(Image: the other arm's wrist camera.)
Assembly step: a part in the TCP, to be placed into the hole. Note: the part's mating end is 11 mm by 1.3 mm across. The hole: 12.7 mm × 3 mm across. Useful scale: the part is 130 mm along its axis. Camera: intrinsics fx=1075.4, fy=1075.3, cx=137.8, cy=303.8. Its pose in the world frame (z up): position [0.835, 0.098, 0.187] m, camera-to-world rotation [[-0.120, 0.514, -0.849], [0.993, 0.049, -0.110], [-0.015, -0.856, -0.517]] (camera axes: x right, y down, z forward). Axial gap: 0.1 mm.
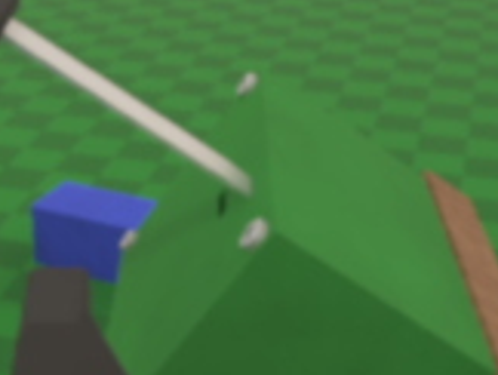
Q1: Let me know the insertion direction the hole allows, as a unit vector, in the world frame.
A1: [-0.04, 0.82, -0.57]
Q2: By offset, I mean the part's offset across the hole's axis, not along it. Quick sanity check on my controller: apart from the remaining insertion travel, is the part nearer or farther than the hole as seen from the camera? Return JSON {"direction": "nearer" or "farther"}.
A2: {"direction": "nearer"}
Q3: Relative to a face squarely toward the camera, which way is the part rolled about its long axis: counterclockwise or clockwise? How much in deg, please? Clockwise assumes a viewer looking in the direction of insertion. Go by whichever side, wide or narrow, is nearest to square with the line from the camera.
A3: Unclear from this view: probably between 24 deg clockwise and 5 deg counterclockwise. I'd look again from closer, or from another side.
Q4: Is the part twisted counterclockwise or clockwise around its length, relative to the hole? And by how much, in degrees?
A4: Can't tell exactly from this view: probably between 6 deg clockwise and 23 deg counterclockwise. A closer look or another angle would help.
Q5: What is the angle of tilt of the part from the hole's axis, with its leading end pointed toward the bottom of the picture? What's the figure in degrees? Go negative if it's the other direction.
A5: 0
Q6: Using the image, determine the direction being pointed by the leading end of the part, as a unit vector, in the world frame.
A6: [-0.04, 0.82, -0.57]
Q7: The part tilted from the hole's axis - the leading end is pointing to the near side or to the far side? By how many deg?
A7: 0 deg
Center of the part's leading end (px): (249, 187)
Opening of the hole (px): (221, 203)
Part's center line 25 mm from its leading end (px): (156, 126)
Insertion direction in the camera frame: [0.83, 0.50, 0.24]
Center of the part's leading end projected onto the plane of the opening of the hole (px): (250, 188)
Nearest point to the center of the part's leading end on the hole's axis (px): (221, 203)
